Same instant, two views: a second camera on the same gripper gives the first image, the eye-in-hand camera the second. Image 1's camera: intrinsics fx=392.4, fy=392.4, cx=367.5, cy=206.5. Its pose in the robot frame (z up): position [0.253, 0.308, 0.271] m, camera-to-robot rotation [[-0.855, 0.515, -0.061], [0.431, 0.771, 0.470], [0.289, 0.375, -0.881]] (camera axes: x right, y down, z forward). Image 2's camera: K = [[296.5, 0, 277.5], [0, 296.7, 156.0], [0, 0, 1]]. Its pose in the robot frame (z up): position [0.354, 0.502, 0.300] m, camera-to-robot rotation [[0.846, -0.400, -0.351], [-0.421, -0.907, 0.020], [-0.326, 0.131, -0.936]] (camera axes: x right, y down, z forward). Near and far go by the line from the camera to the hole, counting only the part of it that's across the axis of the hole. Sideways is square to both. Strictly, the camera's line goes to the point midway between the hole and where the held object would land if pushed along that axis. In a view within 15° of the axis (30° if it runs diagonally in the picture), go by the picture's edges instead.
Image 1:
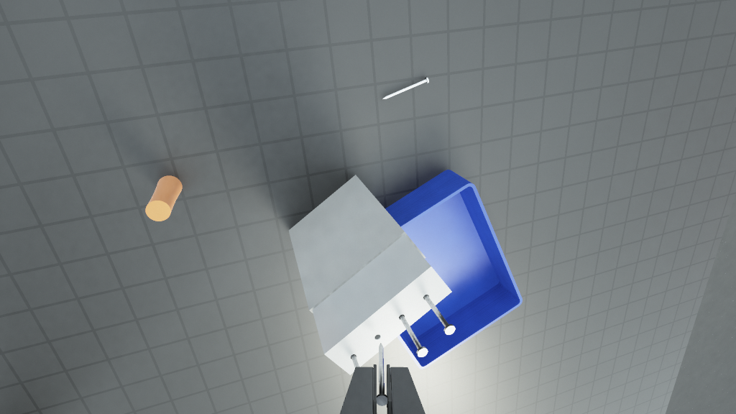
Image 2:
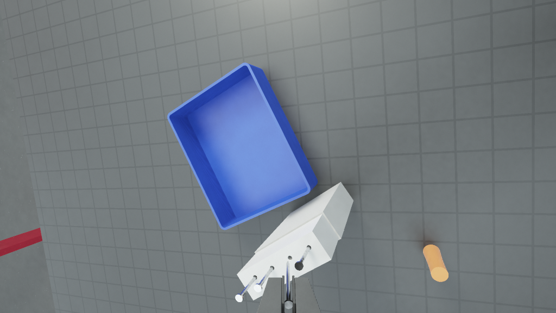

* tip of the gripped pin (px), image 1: [380, 342]
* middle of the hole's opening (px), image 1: [377, 337]
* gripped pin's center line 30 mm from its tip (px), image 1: [381, 389]
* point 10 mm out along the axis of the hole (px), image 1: [384, 352]
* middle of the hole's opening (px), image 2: [289, 258]
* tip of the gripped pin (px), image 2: [287, 260]
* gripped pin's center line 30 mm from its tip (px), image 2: [288, 296]
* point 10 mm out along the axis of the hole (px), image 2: [285, 265]
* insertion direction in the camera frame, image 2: [0.33, -0.13, 0.94]
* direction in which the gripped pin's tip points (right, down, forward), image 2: [0.02, -0.27, 0.96]
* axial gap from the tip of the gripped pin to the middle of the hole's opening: 4.0 mm
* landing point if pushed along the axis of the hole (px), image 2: [289, 257]
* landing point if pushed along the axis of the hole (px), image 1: [378, 337]
